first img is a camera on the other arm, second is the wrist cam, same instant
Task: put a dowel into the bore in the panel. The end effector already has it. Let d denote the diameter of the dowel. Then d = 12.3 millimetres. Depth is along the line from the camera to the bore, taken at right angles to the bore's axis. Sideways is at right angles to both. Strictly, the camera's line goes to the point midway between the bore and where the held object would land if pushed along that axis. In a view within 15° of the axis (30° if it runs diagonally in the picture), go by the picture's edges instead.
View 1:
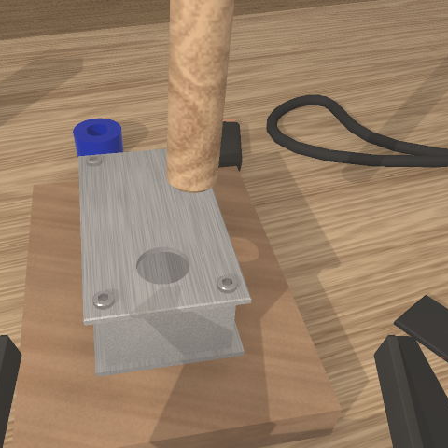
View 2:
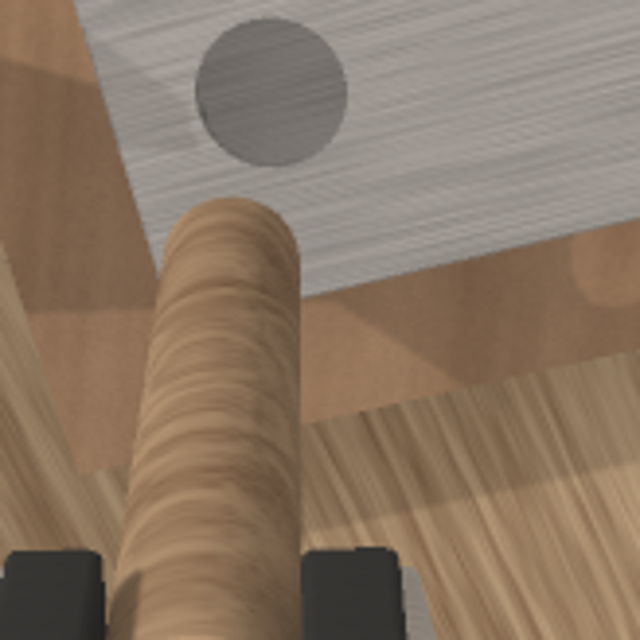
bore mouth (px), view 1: (163, 264)
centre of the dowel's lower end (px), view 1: (191, 182)
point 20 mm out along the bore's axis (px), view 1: (160, 209)
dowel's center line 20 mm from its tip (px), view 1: (196, 101)
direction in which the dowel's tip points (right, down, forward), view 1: [-0.06, 0.77, 0.64]
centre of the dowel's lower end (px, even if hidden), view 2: (231, 257)
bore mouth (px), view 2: (271, 93)
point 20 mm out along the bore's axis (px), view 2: (248, 144)
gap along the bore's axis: 29.1 mm
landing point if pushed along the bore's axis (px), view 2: (266, 171)
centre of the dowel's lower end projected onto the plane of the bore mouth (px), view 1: (190, 268)
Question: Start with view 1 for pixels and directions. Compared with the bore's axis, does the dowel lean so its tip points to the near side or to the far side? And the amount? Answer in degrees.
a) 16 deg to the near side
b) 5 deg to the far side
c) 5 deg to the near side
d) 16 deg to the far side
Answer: c
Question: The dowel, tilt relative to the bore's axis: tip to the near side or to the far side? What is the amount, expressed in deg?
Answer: 5 deg to the near side
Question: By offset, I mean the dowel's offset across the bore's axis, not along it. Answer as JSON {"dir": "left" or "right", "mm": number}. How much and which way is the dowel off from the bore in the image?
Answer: {"dir": "right", "mm": 7.9}
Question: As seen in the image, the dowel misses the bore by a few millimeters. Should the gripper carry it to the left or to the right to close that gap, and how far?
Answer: To the left, 7.9 mm
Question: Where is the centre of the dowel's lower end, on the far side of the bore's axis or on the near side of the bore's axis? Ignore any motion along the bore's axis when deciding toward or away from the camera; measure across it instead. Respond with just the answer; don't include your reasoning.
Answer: near side
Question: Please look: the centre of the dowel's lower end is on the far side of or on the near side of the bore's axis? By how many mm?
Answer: 1.6 mm to the near side
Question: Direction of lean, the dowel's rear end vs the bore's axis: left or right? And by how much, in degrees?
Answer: 3 deg right
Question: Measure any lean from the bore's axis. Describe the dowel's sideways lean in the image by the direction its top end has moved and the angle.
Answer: Right, 3°
